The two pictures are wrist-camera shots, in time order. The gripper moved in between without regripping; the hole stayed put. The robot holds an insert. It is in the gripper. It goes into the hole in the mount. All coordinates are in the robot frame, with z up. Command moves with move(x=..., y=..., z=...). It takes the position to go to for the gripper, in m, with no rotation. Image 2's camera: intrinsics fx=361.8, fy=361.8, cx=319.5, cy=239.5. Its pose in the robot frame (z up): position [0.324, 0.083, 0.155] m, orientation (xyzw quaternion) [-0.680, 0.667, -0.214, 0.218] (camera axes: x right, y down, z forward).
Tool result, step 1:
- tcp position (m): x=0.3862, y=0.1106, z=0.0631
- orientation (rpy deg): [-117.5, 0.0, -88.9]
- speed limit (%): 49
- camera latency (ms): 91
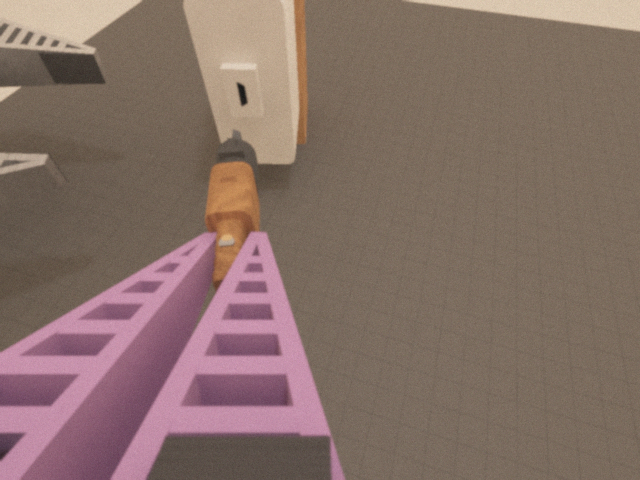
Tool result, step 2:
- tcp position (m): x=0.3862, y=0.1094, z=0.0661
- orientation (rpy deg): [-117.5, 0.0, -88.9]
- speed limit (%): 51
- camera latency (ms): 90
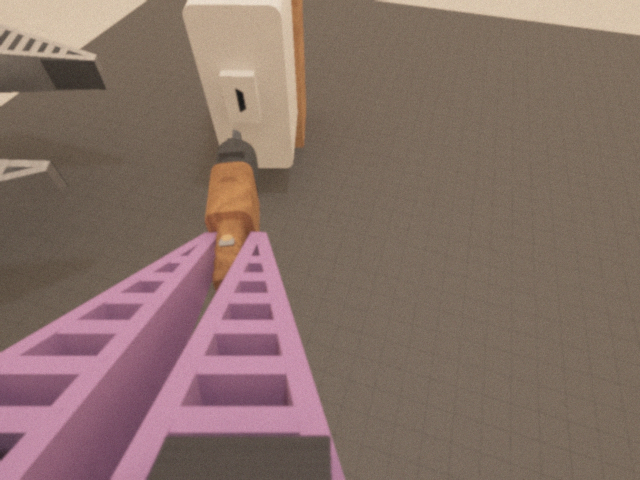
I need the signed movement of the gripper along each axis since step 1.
x=0.0000, y=-0.0012, z=0.0030
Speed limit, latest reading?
51%
